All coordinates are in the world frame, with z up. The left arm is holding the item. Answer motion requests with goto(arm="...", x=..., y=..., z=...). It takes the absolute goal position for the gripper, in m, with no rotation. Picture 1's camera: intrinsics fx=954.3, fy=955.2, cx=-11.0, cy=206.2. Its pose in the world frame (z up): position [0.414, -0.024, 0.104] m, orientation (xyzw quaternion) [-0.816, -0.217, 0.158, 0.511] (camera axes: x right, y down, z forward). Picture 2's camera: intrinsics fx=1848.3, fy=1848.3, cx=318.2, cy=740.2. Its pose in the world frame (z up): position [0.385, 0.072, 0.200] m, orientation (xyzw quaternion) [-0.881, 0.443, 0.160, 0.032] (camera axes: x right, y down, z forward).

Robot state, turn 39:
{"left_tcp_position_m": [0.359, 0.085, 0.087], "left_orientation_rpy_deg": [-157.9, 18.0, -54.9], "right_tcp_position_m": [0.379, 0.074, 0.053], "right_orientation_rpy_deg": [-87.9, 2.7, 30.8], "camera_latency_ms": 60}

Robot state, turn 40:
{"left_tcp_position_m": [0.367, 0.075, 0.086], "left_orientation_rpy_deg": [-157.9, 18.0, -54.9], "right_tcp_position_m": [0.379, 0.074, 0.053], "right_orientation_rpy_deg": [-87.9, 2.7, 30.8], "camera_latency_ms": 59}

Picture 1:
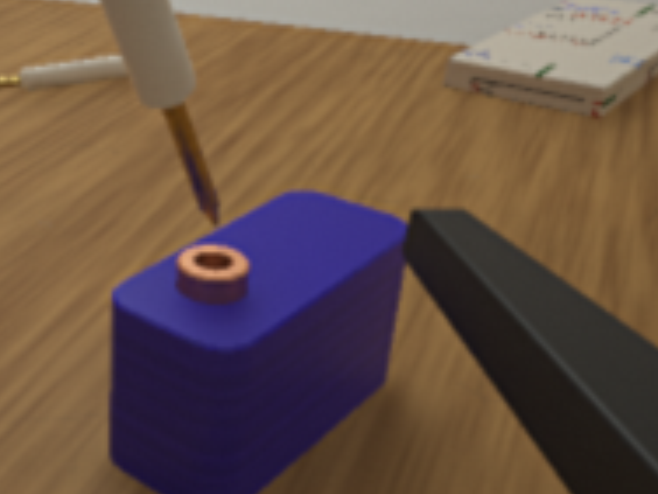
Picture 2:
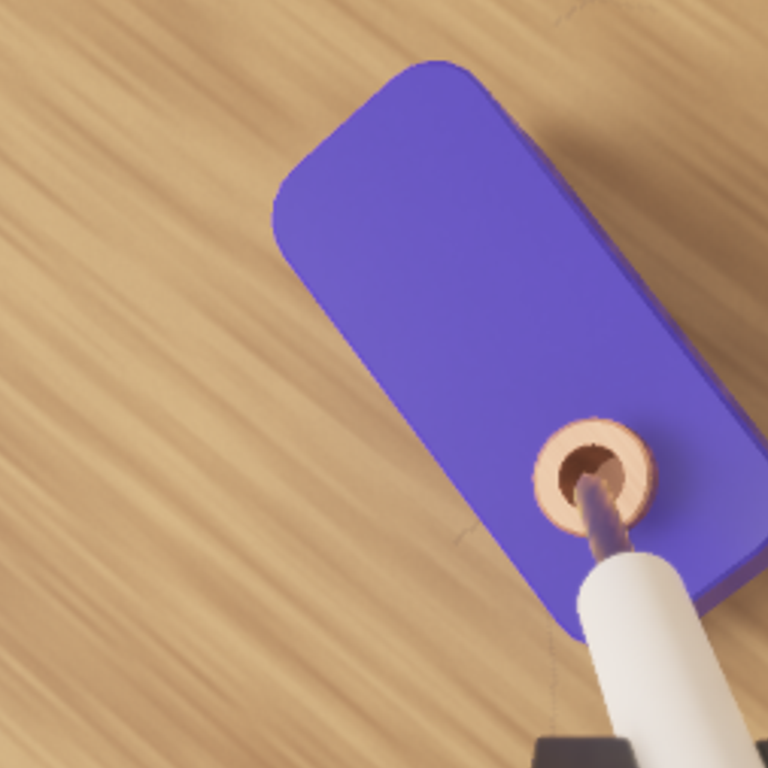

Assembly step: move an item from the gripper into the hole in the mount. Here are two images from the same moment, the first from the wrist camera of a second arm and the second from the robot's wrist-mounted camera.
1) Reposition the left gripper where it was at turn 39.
goto(arm="left", x=0.359, y=0.085, z=0.087)
